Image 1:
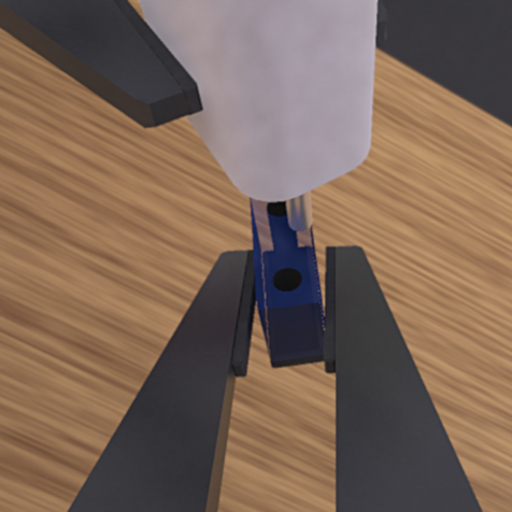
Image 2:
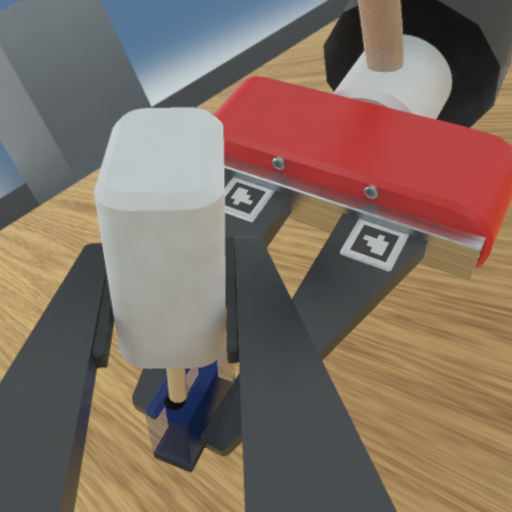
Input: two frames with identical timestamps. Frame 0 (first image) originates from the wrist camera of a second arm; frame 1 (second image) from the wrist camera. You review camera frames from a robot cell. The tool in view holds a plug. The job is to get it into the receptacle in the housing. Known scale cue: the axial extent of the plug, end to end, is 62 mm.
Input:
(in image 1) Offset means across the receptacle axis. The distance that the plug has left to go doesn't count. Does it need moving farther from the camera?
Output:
No.
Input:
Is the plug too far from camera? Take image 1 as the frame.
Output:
Yes
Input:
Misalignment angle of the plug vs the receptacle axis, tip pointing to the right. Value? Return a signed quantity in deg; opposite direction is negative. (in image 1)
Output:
0
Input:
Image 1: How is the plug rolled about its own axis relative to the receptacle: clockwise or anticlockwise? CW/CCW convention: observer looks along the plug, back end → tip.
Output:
anticlockwise
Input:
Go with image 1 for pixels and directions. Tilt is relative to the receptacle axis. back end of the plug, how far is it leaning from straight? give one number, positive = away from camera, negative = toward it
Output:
-5°
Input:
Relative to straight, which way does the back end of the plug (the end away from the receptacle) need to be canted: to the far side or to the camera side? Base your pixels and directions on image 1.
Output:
Far side
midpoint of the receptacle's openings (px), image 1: [283, 241]
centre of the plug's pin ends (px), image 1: [275, 190]
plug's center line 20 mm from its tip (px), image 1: [264, 111]
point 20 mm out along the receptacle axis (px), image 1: [271, 167]
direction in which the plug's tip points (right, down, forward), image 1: [-0.01, 0.56, 0.83]
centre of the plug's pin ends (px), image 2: [180, 366]
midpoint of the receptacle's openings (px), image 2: [191, 373]
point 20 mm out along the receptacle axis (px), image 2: [185, 323]
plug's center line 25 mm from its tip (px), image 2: [174, 292]
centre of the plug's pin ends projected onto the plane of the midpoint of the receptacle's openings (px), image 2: [182, 388]
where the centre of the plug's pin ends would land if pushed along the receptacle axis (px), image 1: [280, 222]
